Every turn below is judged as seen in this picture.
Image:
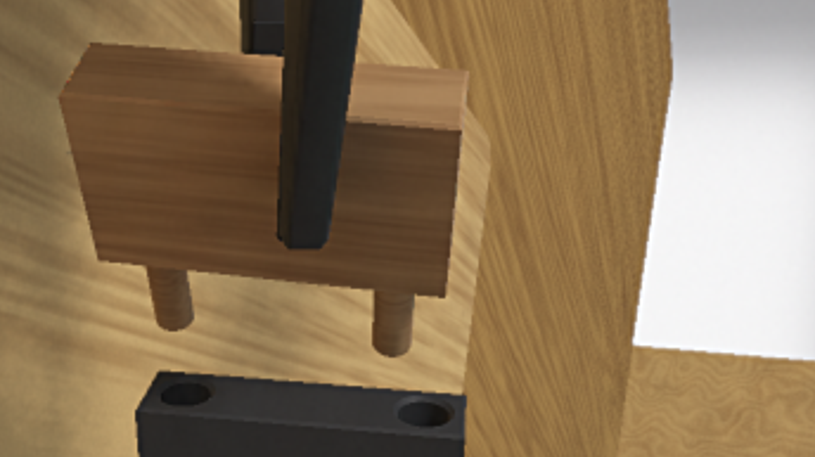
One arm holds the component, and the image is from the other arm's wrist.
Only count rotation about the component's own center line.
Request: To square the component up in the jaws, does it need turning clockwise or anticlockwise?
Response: anticlockwise
